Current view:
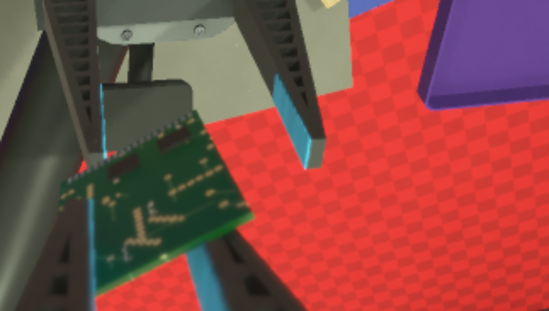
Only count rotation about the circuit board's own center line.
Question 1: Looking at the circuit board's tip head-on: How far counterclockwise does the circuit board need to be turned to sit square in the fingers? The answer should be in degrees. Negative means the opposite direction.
+31
